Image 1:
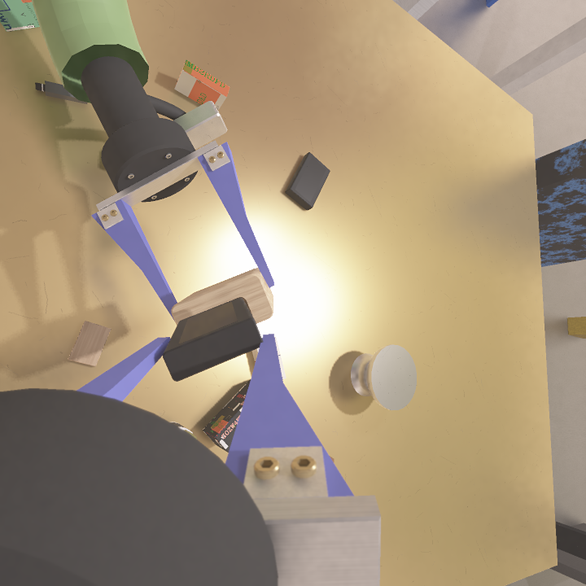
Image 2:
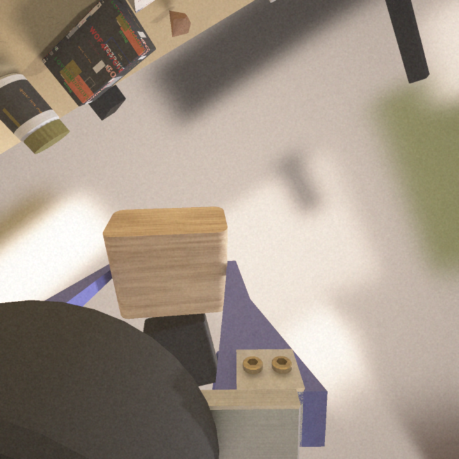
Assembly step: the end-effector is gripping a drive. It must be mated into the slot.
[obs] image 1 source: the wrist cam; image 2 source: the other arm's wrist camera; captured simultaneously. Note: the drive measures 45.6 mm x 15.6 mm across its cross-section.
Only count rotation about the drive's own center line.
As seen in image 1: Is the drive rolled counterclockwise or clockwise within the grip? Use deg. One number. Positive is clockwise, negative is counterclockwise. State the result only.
-18
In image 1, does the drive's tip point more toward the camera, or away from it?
Away
